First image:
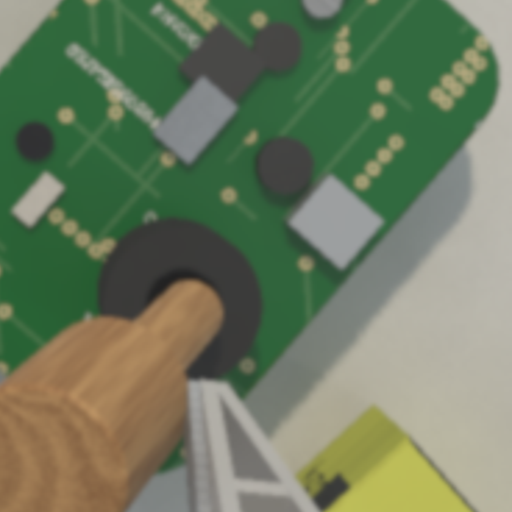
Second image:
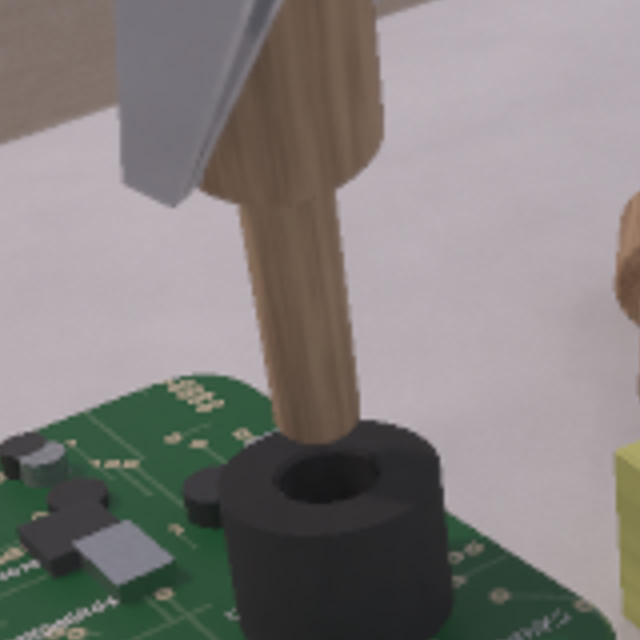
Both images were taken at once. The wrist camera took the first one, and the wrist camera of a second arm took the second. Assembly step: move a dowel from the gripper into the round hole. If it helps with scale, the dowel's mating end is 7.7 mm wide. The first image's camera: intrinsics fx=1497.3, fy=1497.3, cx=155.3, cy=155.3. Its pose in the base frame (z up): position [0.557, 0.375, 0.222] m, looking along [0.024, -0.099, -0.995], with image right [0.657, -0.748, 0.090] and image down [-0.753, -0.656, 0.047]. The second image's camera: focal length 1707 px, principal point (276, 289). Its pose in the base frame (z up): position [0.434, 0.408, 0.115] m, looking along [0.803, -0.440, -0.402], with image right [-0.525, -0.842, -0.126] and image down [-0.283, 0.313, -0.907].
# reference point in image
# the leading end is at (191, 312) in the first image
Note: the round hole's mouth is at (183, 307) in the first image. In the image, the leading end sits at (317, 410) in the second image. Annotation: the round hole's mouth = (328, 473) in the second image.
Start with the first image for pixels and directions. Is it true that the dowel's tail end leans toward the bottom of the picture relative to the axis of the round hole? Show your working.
Leading end at (191, 312)
50 mm back along its center line: (53, 457)
If it were straight, that would be at (256, 398)
The difference has a component of 64.2 px toward the bottom of the picture
At about 11.25 px/mm, that's 64.2 / 11.25 = 5.7 mm
Its tail end leans asin(5.7 / 50) = 7° that way, so its leading end points toward the top of the picture
Answer: Yes
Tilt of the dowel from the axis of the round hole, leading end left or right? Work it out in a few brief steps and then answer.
Leading end at (191, 312)
50 mm back along its center line: (53, 457)
If it were straight, that would be at (256, 398)
The difference has a component of 199.8 px left
At about 11.31 px/mm, that's 199.8 / 11.31 = 17.7 mm
Its tail end leans asin(17.7 / 50) = 21° that way, so its leading end points right
Answer: Right
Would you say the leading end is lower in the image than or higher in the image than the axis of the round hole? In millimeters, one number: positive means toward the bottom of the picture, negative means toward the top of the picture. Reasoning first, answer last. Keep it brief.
Leading end at (191, 312), round hole at (183, 307)
Gap along the axis ≈ 6.3 mm
Pushed straight in, it lands at (185, 304)
Its miss has a component of 2.9 px toward the top of the picture
Scale that way ≈ 7.97 px/mm
Offset = 2.9 / 7.97 = 0.4 mm
Answer: -0.4
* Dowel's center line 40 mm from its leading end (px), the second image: (265, 50)
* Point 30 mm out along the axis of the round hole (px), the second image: (286, 158)
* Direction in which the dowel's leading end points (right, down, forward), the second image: [0.11, 0.69, 0.71]
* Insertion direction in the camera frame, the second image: [0.13, 0.91, 0.40]
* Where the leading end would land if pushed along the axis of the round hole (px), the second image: (325, 471)
